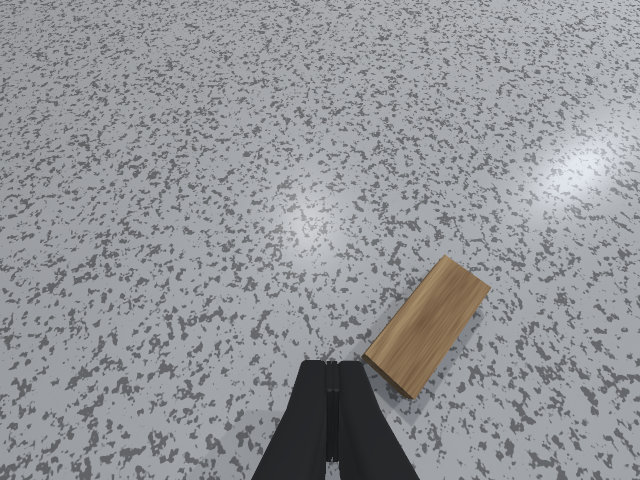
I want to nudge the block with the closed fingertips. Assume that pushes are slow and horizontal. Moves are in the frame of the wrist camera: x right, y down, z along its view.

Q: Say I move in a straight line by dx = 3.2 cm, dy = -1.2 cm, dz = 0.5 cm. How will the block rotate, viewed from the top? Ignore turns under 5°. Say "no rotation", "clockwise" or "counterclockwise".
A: counterclockwise

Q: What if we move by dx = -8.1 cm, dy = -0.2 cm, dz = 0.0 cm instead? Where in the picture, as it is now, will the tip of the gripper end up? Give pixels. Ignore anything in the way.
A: (114, 385)
